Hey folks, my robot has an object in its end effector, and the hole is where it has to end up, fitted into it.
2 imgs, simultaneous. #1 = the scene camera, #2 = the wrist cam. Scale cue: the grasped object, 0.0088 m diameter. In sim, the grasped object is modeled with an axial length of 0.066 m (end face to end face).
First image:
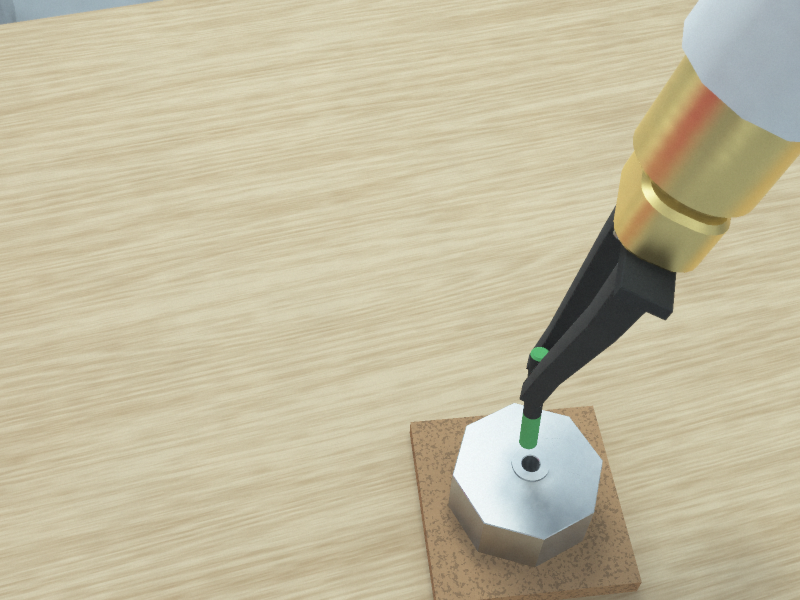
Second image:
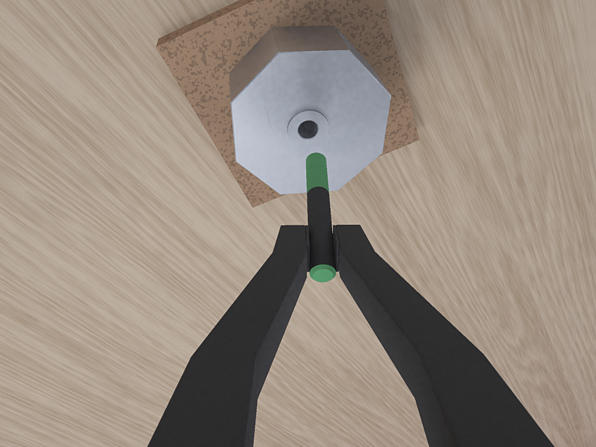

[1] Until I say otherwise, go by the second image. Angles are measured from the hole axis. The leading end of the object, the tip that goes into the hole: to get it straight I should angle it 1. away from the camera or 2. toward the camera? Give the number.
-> 1
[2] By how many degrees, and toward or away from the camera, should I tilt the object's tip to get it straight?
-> 2 degrees, away from the camera.
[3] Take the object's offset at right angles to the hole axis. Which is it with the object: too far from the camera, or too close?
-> Too far from the camera, 4 mm.
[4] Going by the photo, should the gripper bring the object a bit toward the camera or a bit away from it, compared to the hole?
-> A bit toward the camera, 4 mm.
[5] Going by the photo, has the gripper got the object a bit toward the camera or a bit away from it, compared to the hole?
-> A bit away from the camera, 4 mm.
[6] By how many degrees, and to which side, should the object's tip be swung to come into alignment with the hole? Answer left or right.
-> 8 degrees, left
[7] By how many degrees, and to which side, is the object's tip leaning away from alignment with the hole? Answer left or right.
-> 8 degrees, right
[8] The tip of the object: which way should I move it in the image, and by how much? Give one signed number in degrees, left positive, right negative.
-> 8°
